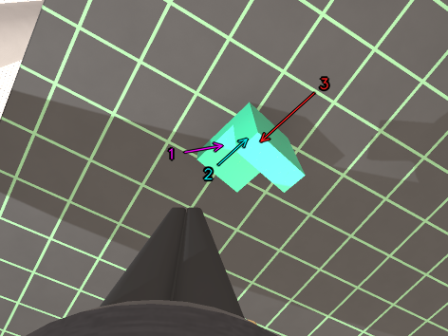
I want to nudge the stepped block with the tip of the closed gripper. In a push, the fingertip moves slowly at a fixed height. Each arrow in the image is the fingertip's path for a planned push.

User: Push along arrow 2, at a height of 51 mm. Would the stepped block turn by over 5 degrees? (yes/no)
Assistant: yes
